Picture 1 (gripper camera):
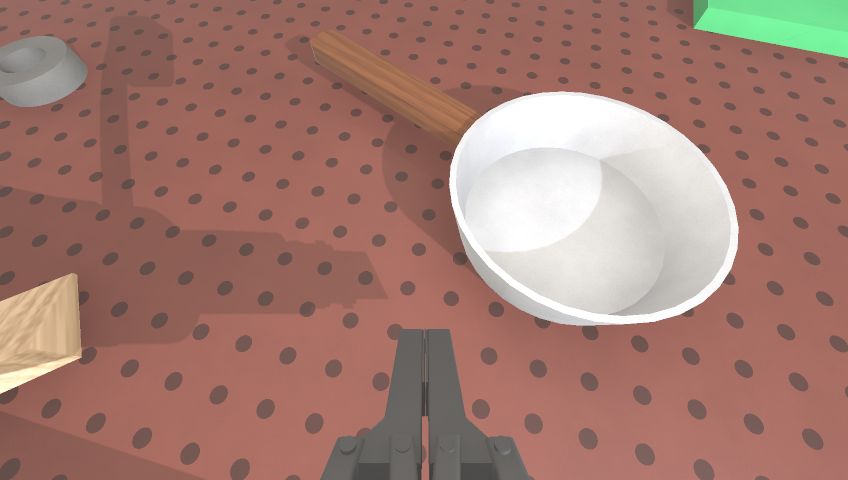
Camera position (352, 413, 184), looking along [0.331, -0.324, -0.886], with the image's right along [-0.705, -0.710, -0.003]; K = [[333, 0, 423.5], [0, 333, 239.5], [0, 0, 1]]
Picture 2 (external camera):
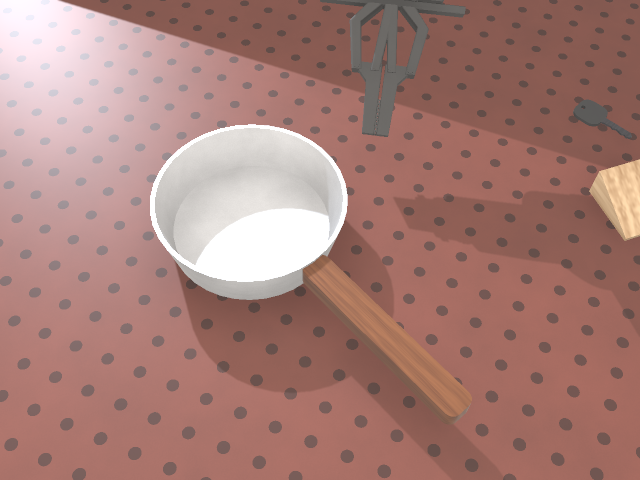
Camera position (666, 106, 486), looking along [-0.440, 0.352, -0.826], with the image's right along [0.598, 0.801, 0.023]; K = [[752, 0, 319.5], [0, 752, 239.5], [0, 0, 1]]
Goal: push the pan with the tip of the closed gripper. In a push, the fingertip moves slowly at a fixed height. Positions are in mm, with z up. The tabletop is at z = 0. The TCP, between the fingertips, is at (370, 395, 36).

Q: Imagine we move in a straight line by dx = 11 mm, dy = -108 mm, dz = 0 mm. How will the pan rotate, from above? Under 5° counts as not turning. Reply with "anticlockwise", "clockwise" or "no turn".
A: no turn

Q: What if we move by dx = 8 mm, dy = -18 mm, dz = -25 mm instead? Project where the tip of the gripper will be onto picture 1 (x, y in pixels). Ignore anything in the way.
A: (438, 318)

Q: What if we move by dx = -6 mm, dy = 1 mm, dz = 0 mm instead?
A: (432, 357)
